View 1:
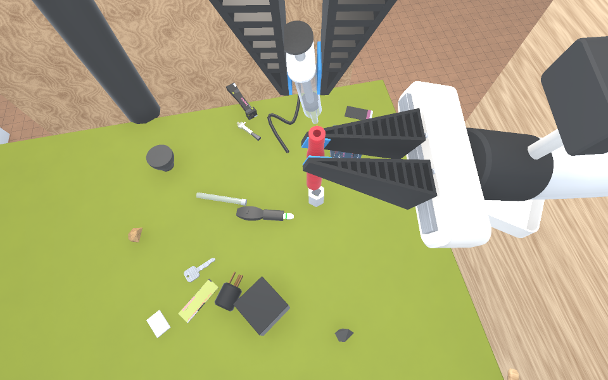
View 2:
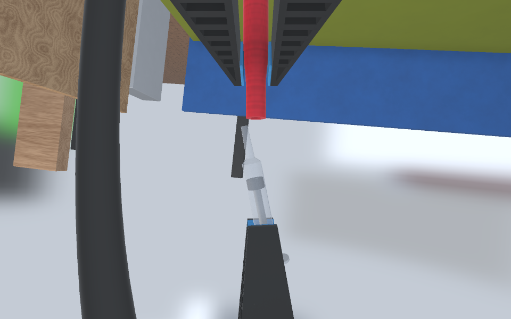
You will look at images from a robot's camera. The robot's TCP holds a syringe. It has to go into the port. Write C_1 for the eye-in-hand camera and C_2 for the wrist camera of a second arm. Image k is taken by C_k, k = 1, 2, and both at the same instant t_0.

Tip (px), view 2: [244, 126]
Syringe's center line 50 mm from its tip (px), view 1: [308, 91]
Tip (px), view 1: [315, 121]
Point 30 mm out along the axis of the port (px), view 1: [318, 110]
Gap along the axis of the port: 4.6 mm
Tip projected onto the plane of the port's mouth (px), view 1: [315, 124]
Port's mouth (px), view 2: [255, 118]
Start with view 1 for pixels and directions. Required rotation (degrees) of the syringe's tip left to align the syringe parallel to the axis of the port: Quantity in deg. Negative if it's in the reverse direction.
5
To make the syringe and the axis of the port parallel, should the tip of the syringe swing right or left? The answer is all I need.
Left
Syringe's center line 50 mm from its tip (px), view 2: [259, 205]
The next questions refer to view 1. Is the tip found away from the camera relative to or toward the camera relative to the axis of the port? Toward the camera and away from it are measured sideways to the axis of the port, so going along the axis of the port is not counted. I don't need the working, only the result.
Away
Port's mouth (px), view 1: [317, 133]
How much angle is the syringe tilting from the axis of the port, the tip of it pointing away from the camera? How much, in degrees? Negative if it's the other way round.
12
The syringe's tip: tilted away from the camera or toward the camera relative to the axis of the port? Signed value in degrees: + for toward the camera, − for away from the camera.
-12
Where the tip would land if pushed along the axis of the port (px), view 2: [244, 118]
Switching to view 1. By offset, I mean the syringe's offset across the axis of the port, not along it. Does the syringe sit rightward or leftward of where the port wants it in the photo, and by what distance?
Leftward, 1.7 mm
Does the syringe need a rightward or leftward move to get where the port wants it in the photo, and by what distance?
Rightward, 1.7 mm
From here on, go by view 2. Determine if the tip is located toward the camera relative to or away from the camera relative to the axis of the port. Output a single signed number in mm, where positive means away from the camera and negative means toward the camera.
1.0
